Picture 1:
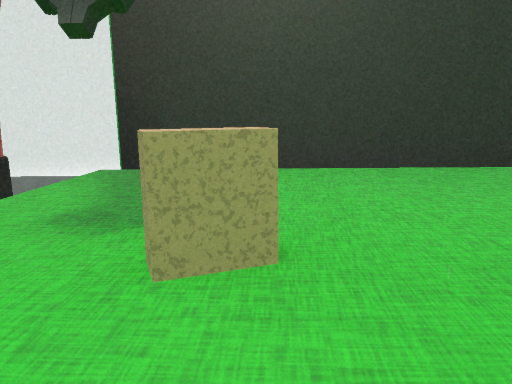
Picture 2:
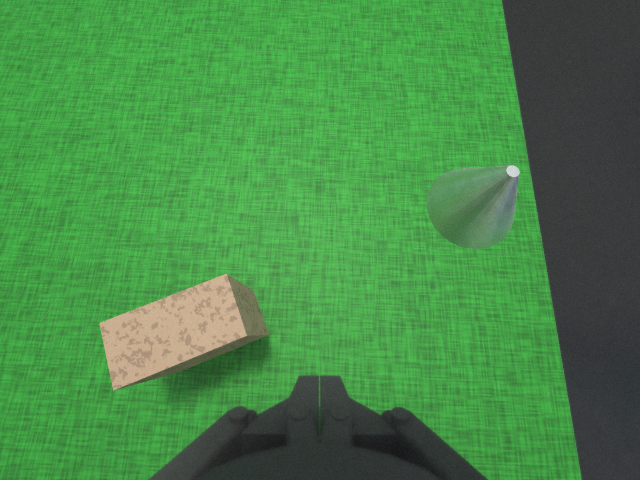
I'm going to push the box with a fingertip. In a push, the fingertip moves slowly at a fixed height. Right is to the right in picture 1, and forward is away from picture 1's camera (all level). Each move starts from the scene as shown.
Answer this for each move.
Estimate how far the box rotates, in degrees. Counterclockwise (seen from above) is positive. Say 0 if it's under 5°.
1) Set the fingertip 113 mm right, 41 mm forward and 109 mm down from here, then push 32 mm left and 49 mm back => -19
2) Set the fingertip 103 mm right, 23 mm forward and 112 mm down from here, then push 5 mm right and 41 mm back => -29
